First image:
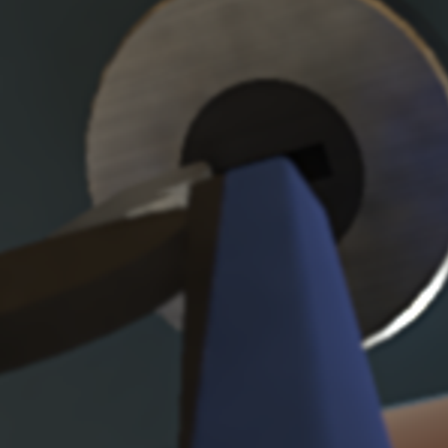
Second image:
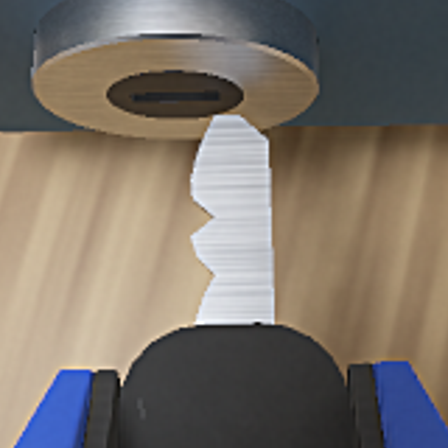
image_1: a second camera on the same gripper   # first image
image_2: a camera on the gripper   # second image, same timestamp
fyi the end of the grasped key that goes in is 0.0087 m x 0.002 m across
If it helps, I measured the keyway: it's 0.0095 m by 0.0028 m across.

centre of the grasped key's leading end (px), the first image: (192, 178)
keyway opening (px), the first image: (270, 174)
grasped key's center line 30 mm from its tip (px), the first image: (31, 286)
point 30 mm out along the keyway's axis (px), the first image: (139, 280)
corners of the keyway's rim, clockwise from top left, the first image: (208, 173), (323, 140), (334, 176), (220, 207)
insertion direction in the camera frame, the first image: [0.28, -0.33, 0.90]
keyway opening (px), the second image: (175, 96)
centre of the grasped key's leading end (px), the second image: (226, 118)
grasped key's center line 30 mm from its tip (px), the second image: (233, 401)
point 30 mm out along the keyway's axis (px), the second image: (173, 382)
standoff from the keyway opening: 2 mm
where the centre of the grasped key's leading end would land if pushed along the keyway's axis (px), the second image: (226, 100)
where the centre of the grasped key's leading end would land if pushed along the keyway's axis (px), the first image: (199, 173)

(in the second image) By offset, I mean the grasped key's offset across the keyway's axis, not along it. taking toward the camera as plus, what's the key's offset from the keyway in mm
-1 mm

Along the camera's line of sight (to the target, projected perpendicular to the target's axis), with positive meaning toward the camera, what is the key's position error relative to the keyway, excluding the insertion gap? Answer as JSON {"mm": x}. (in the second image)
{"mm": -1}

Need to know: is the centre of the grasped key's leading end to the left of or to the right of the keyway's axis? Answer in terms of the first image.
left

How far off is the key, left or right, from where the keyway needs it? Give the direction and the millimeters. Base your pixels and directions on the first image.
6 mm left

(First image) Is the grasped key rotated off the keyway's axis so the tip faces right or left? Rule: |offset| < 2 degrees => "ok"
ok
